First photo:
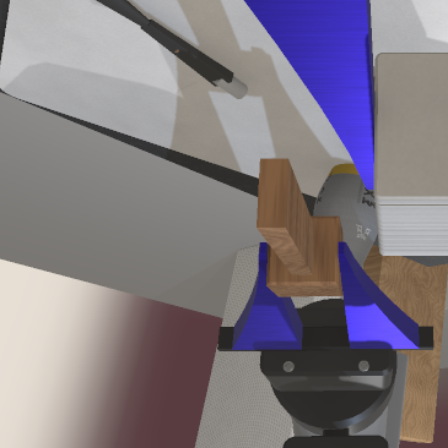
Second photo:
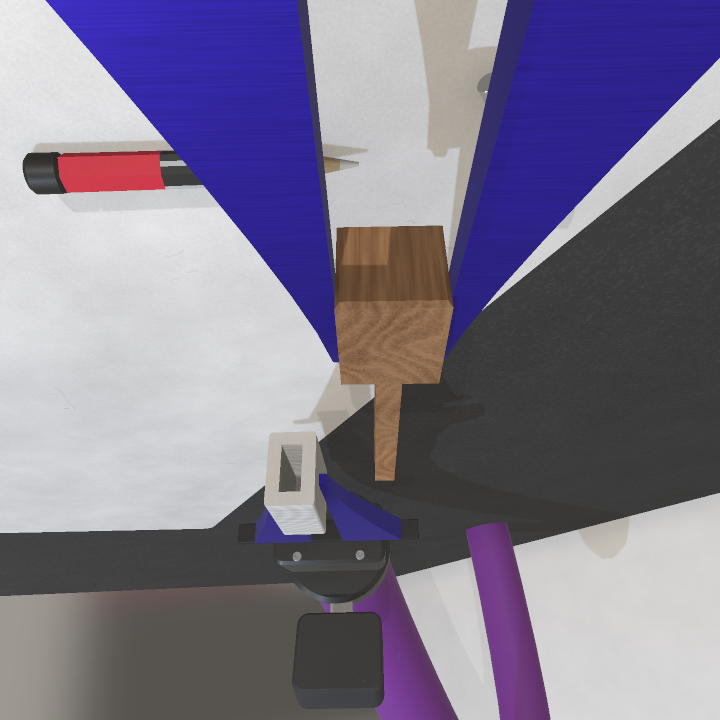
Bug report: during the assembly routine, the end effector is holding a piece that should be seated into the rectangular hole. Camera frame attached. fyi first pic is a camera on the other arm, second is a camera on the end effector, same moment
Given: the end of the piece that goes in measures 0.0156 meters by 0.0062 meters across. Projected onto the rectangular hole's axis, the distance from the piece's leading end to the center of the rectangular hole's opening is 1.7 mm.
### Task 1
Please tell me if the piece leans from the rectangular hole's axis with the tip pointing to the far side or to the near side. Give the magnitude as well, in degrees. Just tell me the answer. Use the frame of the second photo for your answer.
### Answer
near side, 2 degrees

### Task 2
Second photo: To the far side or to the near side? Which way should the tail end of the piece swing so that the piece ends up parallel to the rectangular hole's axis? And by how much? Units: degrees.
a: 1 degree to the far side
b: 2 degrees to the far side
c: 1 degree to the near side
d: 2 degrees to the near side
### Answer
d

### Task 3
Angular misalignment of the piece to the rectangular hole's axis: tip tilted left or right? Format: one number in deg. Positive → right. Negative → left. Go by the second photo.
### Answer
-2

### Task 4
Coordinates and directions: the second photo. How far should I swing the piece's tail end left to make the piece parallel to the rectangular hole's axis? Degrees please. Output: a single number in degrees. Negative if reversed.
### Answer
2
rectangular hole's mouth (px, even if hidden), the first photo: x=418, y=196
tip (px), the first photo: x=272, y=192
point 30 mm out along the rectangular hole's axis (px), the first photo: x=414, y=233
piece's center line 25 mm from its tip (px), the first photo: x=287, y=220
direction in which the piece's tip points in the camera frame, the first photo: [0.03, -0.28, -0.96]
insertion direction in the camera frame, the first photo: [0.00, -0.33, -0.95]
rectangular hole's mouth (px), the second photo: x=290, y=467
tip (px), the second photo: x=383, y=458
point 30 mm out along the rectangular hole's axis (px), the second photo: x=274, y=430
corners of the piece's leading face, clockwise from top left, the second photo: x=374, y=437, x=392, y=436, x=394, y=480, x=375, y=480
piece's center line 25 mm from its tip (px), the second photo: x=385, y=423
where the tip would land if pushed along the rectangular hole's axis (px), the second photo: x=383, y=460
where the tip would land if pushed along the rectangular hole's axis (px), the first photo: x=271, y=189

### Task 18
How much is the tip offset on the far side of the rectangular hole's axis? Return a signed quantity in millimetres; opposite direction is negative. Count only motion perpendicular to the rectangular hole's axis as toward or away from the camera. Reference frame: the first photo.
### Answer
9
